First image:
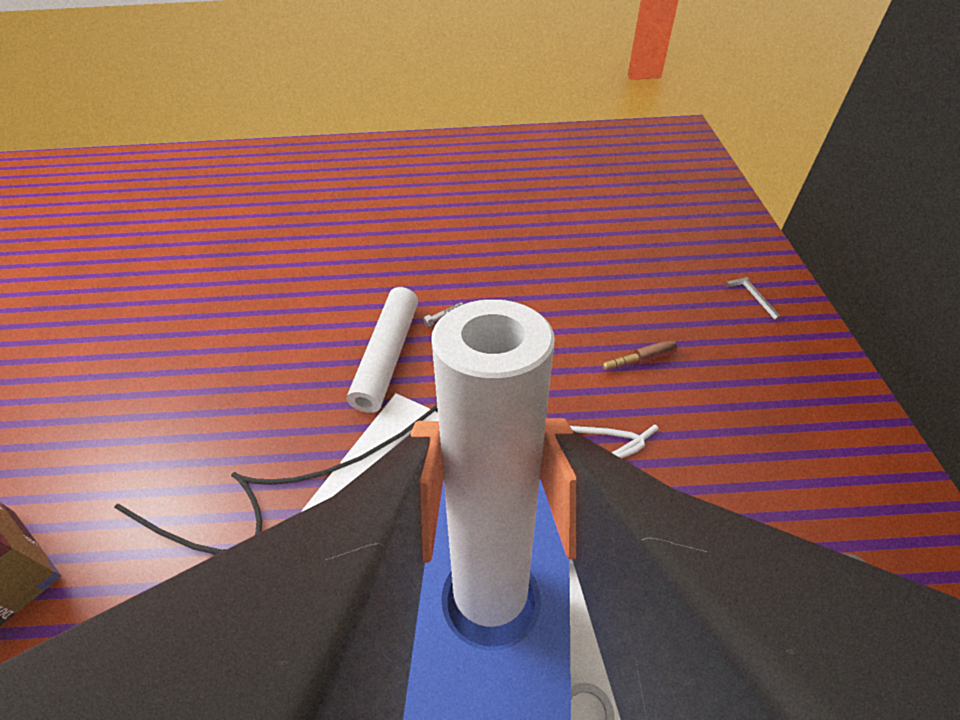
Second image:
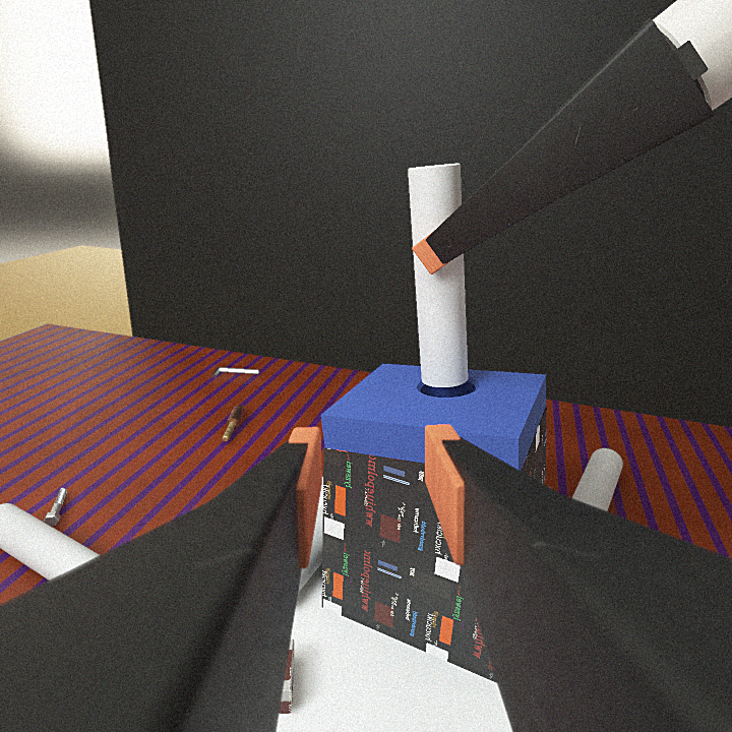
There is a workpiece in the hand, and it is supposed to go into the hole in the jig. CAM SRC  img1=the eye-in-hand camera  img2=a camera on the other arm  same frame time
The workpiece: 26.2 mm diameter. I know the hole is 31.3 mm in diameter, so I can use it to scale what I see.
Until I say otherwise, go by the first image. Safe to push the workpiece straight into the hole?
Yes. It's lined up and straight, so guide it straight in.
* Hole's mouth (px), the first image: (491, 597)
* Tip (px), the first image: (490, 588)
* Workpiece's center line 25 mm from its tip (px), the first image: (490, 551)
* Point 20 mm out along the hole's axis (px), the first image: (491, 569)
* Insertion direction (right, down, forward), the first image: [0.01, 0.76, 0.65]
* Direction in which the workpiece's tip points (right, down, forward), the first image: [0.01, 0.76, 0.65]
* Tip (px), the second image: (444, 378)
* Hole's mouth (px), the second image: (447, 385)
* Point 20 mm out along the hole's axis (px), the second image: (446, 352)
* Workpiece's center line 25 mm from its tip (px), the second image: (442, 337)
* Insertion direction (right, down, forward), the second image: [0.10, 0.94, 0.32]
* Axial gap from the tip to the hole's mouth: 4.1 mm
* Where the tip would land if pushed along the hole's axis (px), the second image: (445, 385)
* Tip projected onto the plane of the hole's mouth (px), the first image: (490, 593)
